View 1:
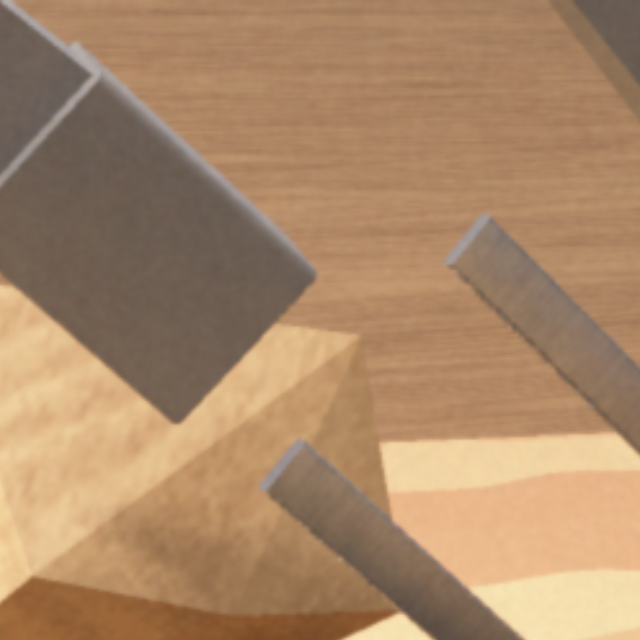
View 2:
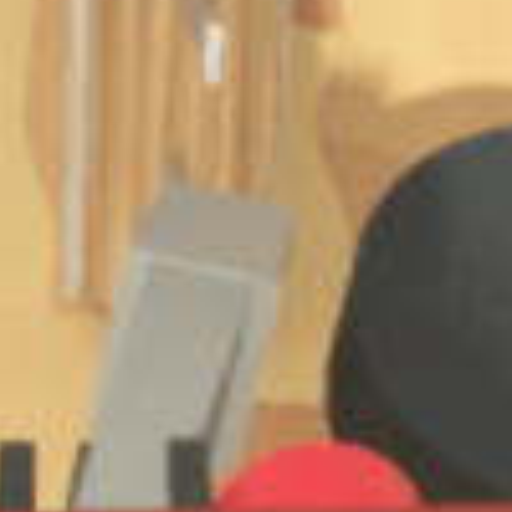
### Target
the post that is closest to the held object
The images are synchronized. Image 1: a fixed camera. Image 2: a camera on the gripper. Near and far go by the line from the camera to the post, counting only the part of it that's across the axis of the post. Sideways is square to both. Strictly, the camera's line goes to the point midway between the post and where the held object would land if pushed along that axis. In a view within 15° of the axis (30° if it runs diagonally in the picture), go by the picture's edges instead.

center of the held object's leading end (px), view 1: (232, 330)
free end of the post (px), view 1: (281, 464)
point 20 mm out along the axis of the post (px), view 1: (122, 323)
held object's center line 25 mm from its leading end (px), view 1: (8, 130)
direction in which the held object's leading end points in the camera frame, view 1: [0.68, 0.58, 0.46]
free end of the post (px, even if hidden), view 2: (200, 297)
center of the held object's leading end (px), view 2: (210, 278)
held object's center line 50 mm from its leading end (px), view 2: (139, 484)
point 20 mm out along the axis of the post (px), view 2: (213, 364)
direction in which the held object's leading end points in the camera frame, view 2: [0.13, -0.33, 0.94]
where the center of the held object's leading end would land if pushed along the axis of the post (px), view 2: (203, 244)
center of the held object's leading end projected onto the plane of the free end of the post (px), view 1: (323, 413)

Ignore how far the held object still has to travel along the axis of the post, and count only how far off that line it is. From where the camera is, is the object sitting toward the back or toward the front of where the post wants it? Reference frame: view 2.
front

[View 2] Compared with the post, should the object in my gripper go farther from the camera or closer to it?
It should go farther from the camera.

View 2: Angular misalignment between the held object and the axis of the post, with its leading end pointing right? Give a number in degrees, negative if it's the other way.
8.8

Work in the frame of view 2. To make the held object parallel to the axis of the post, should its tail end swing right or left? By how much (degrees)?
right, 8.8 degrees

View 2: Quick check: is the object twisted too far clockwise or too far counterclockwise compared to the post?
clockwise

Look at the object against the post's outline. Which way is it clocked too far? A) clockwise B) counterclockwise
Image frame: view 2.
A

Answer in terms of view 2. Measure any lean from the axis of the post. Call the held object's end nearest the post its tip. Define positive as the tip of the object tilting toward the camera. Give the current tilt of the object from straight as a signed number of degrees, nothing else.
-2.6

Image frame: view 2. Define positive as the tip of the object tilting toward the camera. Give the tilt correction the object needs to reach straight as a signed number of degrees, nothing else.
2.6

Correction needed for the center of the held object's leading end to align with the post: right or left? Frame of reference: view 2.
left

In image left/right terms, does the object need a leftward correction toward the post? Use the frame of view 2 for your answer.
Yes
